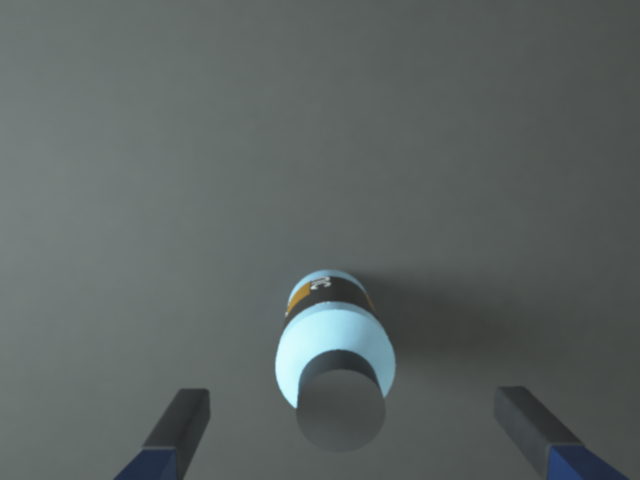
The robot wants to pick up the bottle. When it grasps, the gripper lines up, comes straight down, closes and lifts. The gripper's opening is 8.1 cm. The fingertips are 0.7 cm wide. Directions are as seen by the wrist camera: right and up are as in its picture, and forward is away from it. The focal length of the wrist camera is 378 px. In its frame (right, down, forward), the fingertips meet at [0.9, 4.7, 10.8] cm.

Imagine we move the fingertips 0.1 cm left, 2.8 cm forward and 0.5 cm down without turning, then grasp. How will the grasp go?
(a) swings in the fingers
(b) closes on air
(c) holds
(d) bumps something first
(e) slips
c

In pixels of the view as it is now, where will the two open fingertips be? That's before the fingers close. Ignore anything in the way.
[229, 384] and [453, 382]

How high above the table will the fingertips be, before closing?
7.8 cm

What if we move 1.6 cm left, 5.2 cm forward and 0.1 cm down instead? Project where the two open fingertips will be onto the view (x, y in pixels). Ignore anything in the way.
[207, 351] and [398, 350]

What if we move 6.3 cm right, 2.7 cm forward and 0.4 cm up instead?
[410, 360] and [635, 358]

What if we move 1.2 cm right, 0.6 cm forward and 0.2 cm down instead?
[256, 400] and [523, 398]
